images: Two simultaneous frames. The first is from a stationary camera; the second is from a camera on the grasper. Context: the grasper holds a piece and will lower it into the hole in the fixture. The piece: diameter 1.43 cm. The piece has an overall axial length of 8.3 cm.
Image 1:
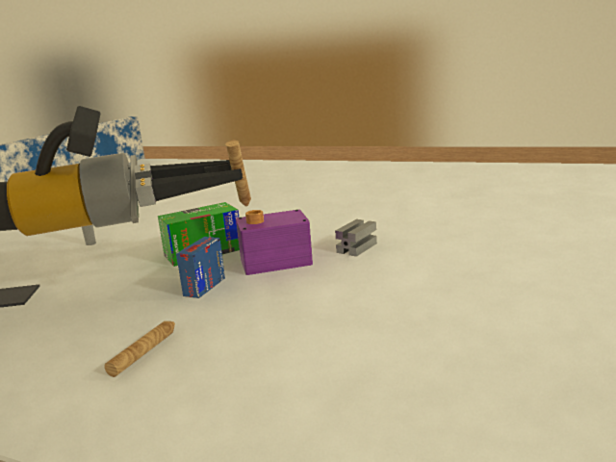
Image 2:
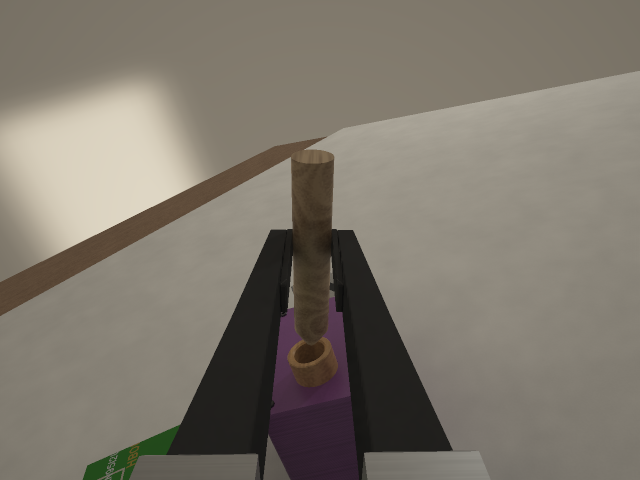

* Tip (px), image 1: (246, 205)
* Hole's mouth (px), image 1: (254, 212)
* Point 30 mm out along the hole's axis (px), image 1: (251, 187)
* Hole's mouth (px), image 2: (308, 350)
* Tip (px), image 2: (311, 341)
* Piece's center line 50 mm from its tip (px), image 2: (312, 242)
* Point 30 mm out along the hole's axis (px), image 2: (288, 297)
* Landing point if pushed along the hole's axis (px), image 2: (318, 360)
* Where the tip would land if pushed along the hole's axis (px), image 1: (247, 214)

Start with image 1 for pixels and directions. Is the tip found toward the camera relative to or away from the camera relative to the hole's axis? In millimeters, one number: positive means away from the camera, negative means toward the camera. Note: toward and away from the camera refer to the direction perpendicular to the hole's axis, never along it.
-6

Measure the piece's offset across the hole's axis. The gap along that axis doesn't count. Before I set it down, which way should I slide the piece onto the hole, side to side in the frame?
Right

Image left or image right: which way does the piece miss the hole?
Image left

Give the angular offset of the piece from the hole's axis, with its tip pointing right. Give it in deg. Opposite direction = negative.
5

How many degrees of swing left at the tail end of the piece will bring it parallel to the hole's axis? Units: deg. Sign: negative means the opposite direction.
-5

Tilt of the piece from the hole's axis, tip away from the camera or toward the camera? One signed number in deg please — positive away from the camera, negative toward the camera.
18

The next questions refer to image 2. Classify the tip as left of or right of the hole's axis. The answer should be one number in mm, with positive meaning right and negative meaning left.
2
